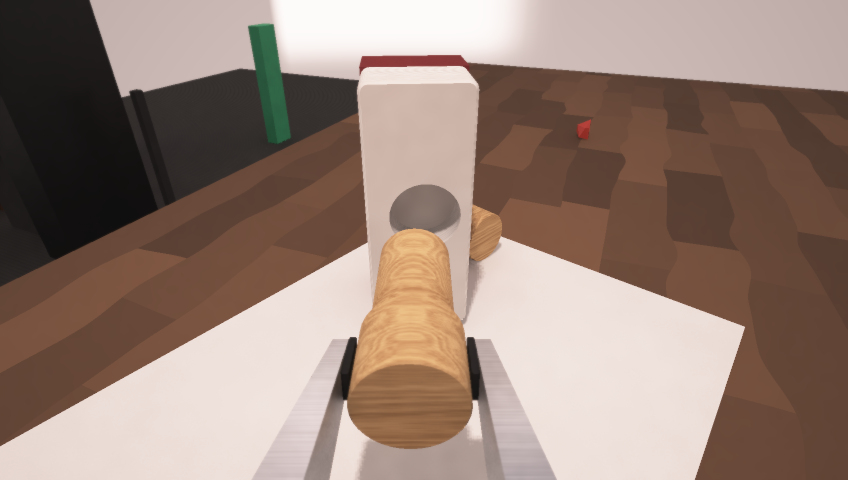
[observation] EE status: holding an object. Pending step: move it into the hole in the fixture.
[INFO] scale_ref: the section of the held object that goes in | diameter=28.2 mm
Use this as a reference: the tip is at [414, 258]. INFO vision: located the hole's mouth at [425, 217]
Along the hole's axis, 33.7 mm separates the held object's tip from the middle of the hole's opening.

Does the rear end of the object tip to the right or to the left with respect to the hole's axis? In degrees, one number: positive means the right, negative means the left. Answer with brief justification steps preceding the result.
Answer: Tip at [414, 258]
50 mm back along its center line: [412, 342]
If it were straight, that would be at [423, 344]
The difference has a component of 10.9 px to the left
At about 3.16 px/mm, that's 10.9 / 3.16 = 3.4 mm
Its rear end leans asin(3.4 / 50) = 4° that way, so its tip points to the right
So: -4

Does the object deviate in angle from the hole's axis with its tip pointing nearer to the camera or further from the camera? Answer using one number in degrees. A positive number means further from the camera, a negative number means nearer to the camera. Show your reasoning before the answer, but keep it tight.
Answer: If it were straight, the object would be seen about 33° from end-on
It's seen about 32° from end-on
Its rear end leans 33 - 32 = 1° nearer to the camera, so its tip points further from the camera
So: 1
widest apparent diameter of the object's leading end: 68 px
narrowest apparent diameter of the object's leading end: 58 px
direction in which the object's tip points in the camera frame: [0.00, -0.49, 0.87]
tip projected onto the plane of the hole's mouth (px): [410, 220]
